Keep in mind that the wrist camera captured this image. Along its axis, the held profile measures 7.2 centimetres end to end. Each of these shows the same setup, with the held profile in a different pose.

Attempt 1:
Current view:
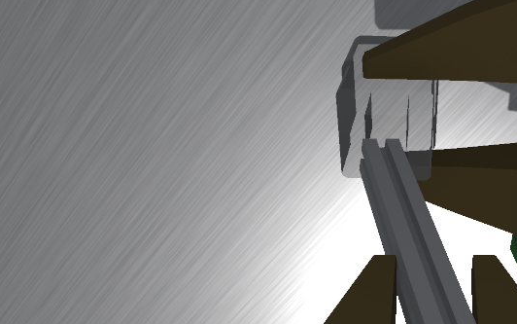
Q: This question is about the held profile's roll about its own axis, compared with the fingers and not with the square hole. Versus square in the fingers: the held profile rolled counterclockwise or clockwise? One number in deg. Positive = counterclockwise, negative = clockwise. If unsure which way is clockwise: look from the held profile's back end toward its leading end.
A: -12

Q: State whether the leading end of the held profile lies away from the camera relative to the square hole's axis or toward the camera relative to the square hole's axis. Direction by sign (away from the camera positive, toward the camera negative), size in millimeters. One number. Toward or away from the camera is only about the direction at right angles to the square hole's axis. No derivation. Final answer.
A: 2

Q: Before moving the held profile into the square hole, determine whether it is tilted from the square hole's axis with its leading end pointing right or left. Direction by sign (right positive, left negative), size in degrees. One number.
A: -18

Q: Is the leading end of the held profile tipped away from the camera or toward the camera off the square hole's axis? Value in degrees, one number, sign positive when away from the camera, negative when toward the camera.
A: -6

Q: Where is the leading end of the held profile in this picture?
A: x=378, y=154

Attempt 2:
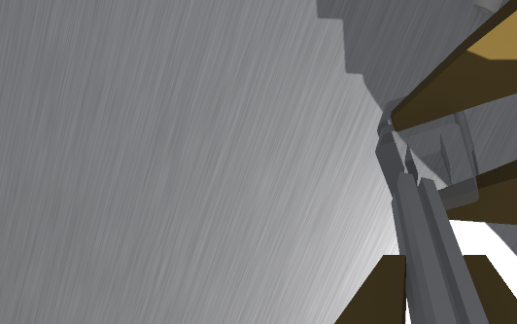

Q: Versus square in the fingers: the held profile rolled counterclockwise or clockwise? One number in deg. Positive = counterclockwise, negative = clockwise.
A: -18

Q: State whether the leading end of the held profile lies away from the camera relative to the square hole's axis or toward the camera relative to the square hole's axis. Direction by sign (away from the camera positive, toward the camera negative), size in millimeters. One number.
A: 0

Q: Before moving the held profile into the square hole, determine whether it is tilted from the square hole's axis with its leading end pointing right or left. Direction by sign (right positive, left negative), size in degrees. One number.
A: -8

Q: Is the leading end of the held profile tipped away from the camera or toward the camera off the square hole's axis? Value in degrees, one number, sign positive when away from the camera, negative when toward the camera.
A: 2

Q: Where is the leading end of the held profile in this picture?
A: x=412, y=191

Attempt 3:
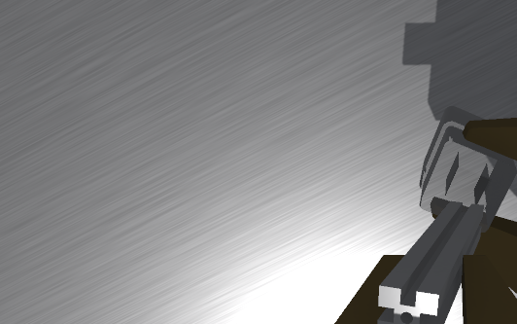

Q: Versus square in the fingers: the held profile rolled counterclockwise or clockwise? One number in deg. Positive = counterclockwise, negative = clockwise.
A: -5

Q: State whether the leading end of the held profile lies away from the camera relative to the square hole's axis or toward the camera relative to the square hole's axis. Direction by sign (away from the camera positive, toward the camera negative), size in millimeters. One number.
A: -1

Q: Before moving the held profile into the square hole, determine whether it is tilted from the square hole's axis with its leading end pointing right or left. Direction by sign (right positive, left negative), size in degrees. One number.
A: 8

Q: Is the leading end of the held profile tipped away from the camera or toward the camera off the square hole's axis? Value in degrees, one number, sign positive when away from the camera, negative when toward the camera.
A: 11

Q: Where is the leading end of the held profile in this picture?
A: x=465, y=219

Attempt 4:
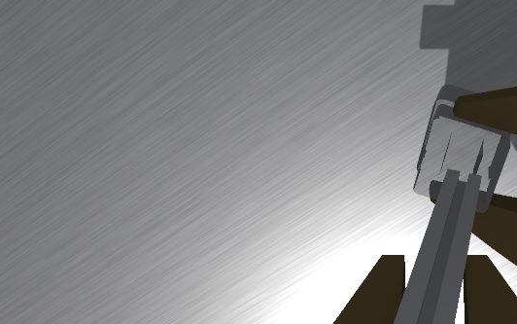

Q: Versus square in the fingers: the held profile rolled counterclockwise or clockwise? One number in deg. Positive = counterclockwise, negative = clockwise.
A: -9

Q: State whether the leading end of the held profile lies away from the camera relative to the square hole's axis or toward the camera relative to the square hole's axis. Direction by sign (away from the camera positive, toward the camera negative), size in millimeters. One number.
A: -2

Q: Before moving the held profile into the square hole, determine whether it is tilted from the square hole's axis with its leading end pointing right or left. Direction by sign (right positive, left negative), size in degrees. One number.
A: 3

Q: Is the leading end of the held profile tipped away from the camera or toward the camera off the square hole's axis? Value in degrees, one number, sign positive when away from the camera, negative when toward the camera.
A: -2

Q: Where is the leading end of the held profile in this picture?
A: x=461, y=188

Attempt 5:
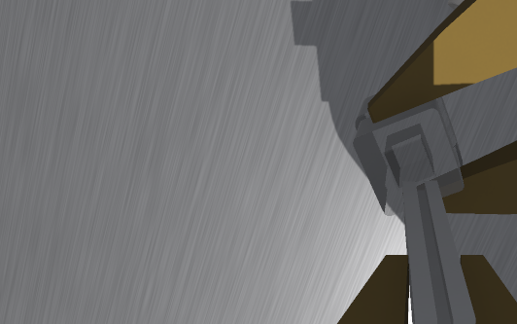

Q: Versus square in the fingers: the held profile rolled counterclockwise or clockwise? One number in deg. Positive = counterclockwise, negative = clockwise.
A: 0

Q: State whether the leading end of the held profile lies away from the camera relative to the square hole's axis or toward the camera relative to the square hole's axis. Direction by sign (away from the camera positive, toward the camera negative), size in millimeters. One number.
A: 7

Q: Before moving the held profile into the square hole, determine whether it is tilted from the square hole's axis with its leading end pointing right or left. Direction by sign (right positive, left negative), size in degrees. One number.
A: -3

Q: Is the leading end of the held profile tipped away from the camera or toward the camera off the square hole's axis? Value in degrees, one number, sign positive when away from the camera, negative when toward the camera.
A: 2

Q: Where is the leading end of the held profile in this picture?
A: x=420, y=197

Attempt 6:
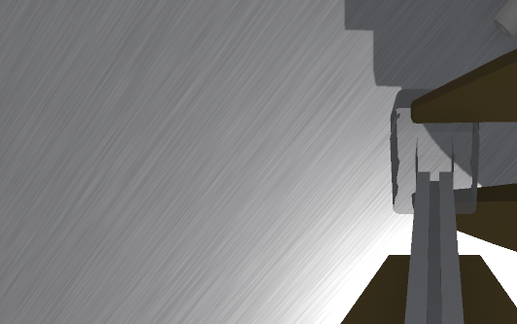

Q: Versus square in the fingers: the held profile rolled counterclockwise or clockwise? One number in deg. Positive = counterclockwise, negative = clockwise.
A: 0

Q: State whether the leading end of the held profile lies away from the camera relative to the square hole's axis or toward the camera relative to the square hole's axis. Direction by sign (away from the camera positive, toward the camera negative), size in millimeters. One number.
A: 0

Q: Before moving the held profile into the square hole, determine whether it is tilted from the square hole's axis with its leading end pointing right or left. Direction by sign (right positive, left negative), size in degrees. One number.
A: 0

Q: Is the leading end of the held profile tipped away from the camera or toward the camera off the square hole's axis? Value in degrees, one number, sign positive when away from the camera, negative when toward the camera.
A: 0

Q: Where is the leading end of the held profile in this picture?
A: x=434, y=188

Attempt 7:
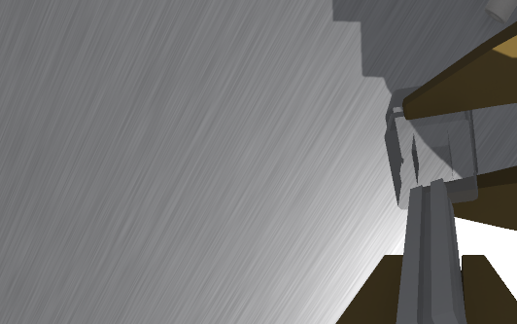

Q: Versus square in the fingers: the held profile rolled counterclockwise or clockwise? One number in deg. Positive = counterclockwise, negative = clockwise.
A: 19

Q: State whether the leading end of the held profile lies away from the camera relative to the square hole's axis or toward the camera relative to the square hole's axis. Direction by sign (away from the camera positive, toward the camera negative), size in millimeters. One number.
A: 4

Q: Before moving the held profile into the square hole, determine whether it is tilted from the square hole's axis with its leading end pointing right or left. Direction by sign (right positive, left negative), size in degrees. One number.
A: -1

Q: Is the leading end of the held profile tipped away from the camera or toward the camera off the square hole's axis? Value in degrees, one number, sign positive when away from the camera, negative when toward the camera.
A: 5

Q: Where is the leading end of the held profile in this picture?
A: x=431, y=198

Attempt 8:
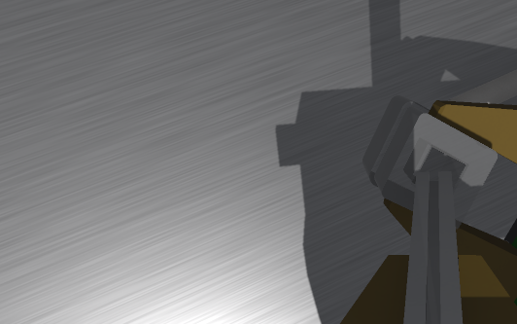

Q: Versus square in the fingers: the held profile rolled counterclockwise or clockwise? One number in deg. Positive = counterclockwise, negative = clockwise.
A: 2

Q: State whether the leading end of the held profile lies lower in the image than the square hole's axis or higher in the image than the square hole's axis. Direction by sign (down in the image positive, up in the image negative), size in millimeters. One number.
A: 3

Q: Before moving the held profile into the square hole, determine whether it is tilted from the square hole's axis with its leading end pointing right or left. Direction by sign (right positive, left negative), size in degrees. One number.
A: 12

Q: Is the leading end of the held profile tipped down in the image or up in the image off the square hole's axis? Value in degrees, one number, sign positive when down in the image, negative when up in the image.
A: -9

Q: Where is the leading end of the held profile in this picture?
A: x=434, y=188
